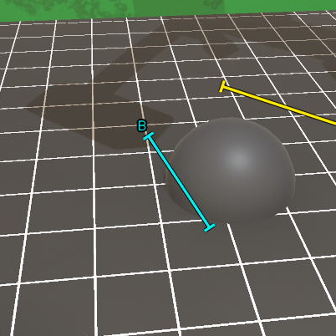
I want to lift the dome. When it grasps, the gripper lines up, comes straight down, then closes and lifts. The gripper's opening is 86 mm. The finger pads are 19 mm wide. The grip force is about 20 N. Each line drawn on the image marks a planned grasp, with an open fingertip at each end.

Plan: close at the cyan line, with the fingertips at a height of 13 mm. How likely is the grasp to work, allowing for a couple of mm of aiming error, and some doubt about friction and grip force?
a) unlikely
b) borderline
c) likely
a
